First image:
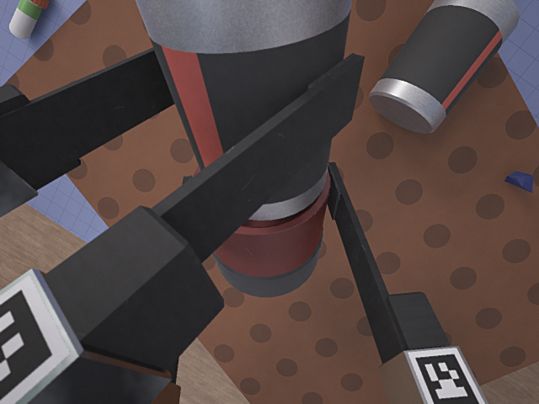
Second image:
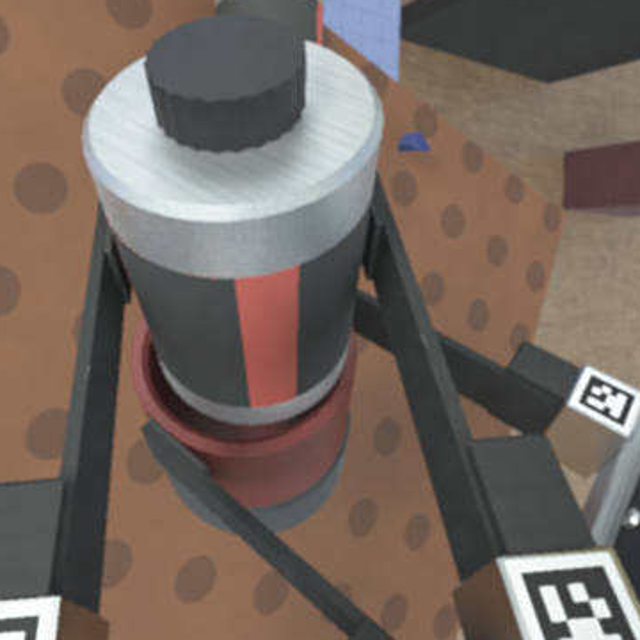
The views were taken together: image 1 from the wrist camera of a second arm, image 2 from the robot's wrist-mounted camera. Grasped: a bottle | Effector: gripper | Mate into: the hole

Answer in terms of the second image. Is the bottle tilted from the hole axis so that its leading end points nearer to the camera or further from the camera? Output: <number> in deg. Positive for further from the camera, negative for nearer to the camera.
2
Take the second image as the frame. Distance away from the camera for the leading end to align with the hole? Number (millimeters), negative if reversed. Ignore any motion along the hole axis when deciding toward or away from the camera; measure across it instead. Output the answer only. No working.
-1.0
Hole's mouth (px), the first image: [259, 175]
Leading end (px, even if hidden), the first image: [265, 173]
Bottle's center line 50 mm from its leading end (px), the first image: [255, 85]
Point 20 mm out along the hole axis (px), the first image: [257, 147]
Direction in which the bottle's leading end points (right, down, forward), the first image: [0.09, 0.64, 0.77]
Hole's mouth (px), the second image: [242, 343]
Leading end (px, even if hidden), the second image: [252, 335]
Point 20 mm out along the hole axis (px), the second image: [238, 309]
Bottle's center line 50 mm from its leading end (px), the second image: [242, 238]
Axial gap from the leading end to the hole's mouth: 3.0 mm
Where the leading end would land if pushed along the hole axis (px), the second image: [252, 340]
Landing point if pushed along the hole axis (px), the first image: [266, 177]
